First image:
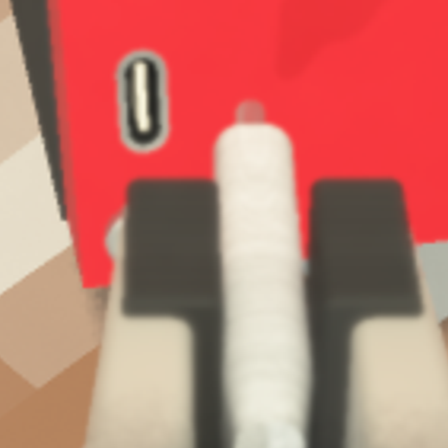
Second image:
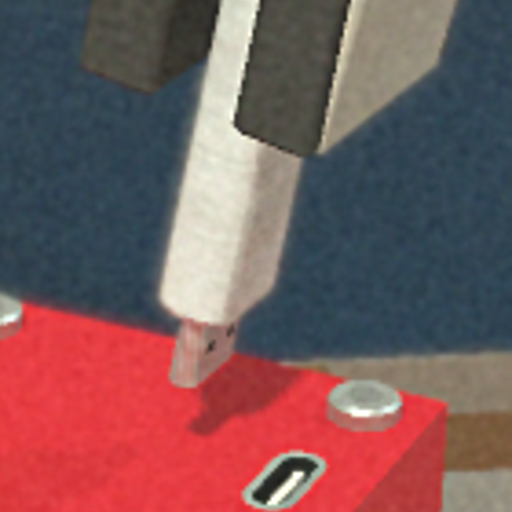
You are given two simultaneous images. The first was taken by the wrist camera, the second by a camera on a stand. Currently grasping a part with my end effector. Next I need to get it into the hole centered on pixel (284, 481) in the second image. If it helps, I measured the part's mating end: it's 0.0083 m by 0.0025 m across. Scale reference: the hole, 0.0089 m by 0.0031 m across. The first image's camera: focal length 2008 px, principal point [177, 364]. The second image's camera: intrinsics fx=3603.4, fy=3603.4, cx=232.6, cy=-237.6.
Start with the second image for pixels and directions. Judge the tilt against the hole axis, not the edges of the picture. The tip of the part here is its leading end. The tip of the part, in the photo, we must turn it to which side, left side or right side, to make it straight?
right

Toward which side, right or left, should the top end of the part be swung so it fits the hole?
left

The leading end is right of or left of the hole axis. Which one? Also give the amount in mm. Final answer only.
Left, 7.3 mm

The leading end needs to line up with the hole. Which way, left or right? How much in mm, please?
Right, 7.3 mm

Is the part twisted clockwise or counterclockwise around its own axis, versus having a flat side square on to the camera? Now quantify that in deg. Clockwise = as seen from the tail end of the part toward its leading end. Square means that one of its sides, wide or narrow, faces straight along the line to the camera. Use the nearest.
Clockwise, 21°

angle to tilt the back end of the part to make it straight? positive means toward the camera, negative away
-3°

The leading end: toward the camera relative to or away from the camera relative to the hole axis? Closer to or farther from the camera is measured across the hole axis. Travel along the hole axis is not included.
Away

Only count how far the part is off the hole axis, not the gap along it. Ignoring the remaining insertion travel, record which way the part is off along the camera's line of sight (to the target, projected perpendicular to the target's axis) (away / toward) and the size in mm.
Away, 4.0 mm

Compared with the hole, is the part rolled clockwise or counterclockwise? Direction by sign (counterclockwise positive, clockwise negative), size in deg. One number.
-2

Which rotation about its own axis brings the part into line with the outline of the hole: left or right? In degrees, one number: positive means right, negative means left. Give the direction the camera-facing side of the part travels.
2

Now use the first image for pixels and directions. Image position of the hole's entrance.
[143, 101]

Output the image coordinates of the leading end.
[249, 140]

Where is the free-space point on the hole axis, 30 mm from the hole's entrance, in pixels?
[201, 281]

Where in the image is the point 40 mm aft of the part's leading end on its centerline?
[265, 420]

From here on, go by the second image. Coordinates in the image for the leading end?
[199, 368]

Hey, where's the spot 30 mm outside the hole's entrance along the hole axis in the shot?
[299, 140]

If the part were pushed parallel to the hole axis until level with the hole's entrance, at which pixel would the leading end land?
[196, 453]

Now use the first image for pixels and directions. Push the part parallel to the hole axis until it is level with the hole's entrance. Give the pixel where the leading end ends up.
[233, 99]
